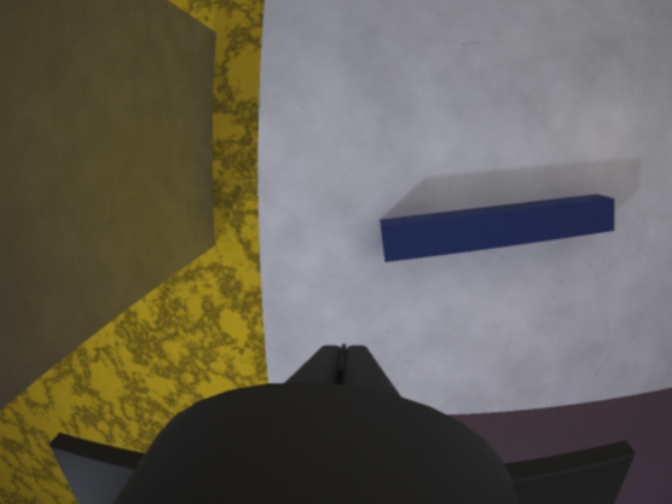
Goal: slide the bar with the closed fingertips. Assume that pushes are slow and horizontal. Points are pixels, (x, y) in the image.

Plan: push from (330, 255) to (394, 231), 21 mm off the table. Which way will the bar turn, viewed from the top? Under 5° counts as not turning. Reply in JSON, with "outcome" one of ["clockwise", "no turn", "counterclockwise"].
{"outcome": "no turn"}
